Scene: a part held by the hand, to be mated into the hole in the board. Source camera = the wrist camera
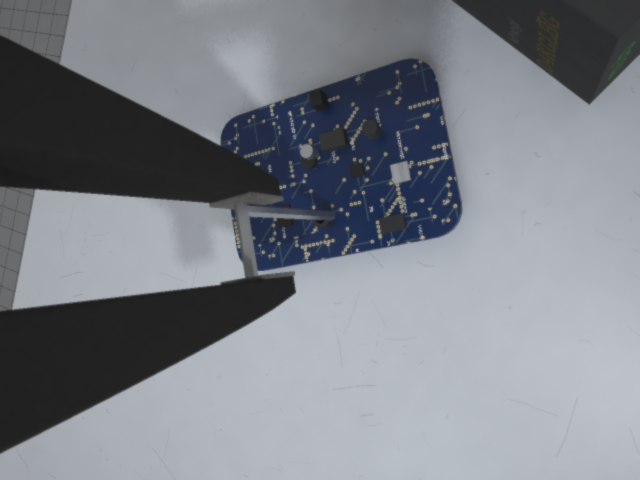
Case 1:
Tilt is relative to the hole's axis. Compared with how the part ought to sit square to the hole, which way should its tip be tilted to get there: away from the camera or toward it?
Away from the camera
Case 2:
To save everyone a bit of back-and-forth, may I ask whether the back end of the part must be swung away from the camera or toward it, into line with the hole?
Toward
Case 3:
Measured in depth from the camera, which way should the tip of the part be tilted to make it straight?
Away from the camera
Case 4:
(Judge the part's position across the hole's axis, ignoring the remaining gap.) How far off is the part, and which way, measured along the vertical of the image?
1.9 mm toward the top
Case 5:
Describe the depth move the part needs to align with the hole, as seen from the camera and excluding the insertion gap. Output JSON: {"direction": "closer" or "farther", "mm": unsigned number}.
{"direction": "farther", "mm": 6.5}
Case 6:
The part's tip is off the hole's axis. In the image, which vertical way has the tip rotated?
Up
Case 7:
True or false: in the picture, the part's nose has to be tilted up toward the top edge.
False
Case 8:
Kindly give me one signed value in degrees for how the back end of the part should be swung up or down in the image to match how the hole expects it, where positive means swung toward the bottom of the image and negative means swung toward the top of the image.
-3°
